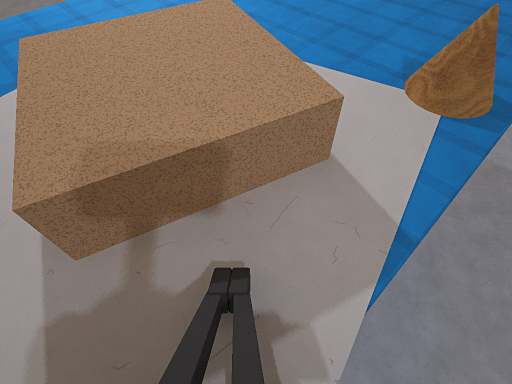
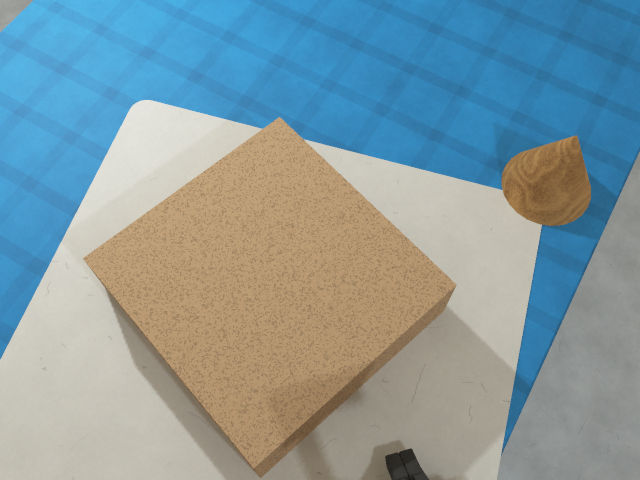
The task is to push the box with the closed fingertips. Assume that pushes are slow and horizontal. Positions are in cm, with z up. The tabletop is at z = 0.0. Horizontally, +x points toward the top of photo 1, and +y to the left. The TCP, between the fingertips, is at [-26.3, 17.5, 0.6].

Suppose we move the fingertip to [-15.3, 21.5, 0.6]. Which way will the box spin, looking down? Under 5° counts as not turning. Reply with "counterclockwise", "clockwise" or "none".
none

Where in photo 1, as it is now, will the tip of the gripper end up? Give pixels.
[187, 136]

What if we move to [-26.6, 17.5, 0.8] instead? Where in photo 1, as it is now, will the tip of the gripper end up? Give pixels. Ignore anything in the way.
[231, 281]

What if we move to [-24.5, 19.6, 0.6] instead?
[197, 246]

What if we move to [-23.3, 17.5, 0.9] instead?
[234, 224]
